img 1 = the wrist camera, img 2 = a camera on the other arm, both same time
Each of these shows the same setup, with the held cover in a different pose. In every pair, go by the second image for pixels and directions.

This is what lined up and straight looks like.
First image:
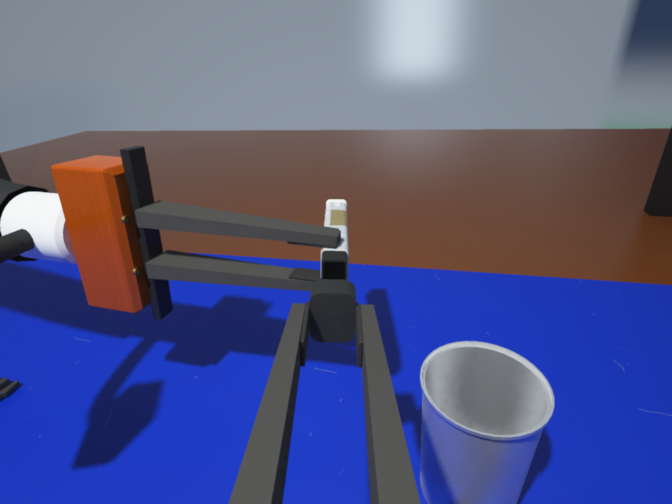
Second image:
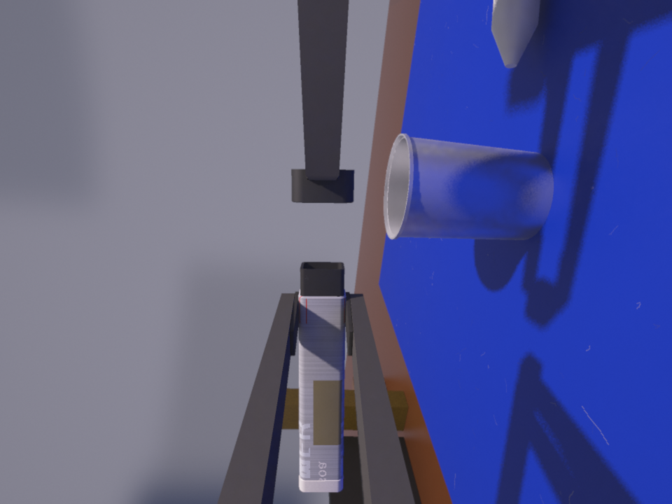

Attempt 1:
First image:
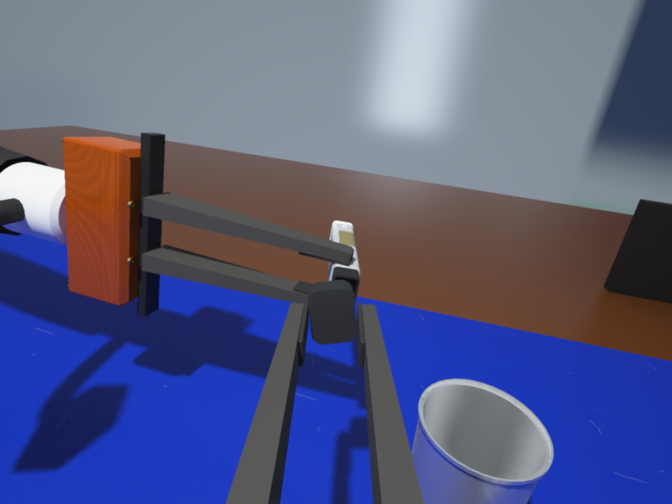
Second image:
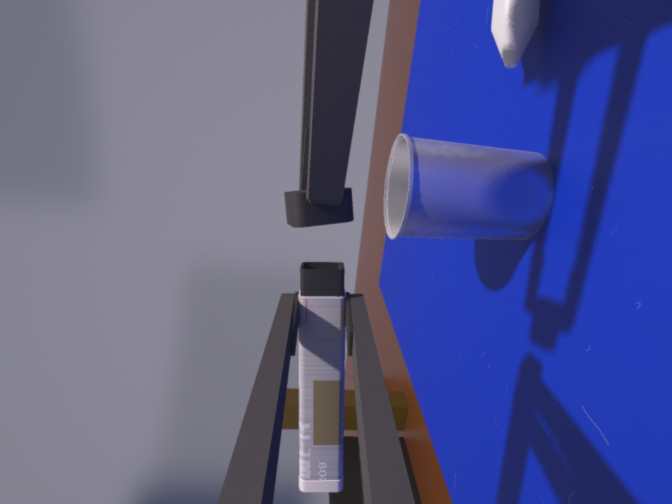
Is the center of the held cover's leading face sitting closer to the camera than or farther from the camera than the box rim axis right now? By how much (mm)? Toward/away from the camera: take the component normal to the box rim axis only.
6.2 mm closer

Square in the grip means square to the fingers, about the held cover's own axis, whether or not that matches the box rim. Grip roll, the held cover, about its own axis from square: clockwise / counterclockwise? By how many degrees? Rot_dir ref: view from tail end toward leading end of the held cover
7° counterclockwise

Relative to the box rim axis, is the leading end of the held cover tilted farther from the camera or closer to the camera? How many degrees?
0°
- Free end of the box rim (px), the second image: (322, 265)
